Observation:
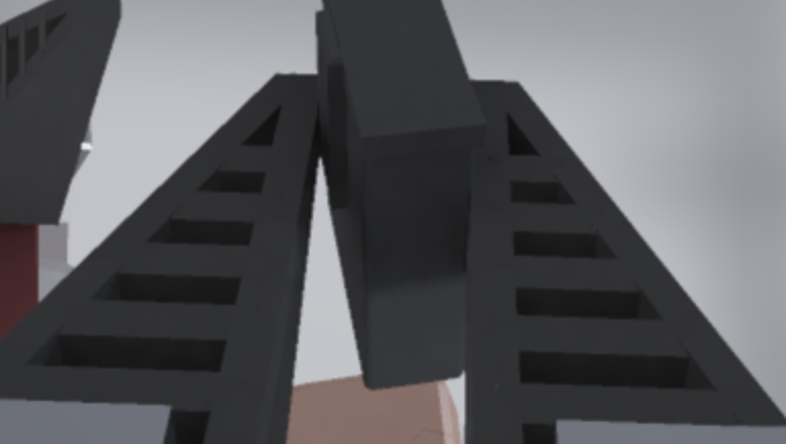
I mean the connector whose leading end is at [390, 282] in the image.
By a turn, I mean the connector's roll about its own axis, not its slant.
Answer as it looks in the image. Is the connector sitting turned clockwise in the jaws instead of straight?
No

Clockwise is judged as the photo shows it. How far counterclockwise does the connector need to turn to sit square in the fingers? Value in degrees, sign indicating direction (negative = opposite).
-13
